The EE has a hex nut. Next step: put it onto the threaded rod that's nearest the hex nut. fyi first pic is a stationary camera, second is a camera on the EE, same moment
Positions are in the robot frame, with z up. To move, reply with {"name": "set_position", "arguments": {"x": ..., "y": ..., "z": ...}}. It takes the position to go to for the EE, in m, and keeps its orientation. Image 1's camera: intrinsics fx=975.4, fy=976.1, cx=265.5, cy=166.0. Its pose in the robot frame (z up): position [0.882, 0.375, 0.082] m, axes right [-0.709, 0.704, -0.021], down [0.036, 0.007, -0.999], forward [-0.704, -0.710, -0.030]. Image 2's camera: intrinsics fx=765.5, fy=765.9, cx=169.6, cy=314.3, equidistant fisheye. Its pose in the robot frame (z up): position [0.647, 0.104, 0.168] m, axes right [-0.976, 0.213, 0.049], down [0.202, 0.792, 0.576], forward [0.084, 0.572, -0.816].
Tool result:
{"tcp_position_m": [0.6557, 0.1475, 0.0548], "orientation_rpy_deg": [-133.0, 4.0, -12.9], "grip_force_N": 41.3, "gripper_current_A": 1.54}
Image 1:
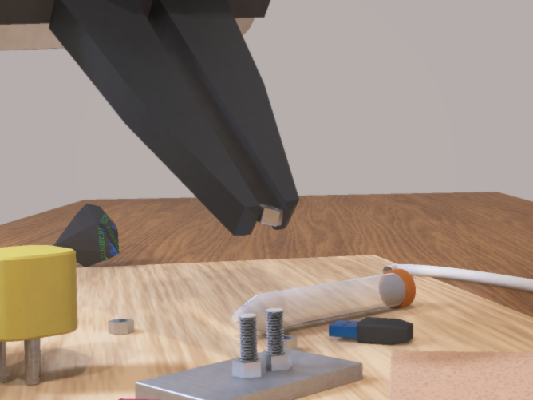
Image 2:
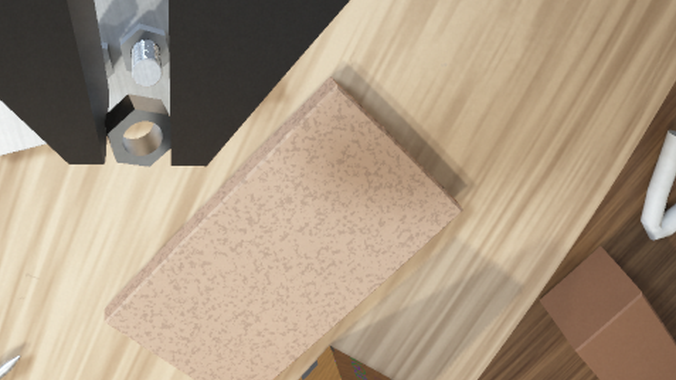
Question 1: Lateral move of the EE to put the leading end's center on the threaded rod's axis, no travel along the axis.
{"name": "set_position", "arguments": {"x": 0.6535, "y": 0.1490, "z": 0.0548}}
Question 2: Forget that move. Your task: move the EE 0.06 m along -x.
{"name": "set_position", "arguments": {"x": 0.5957, "y": 0.1475, "z": 0.0548}}
